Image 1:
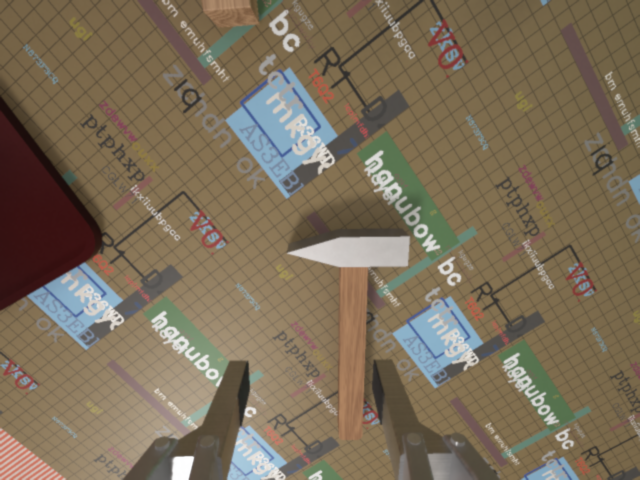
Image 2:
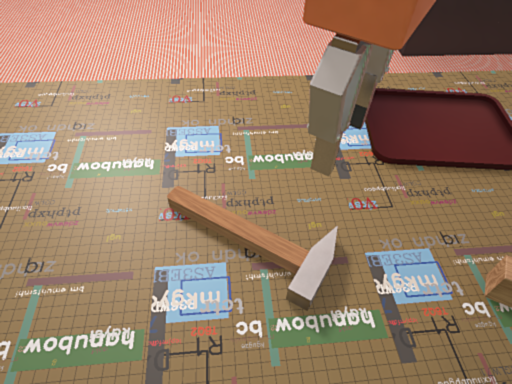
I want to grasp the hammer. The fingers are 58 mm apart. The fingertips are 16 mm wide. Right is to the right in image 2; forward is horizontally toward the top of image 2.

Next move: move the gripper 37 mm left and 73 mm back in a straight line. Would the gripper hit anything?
No.
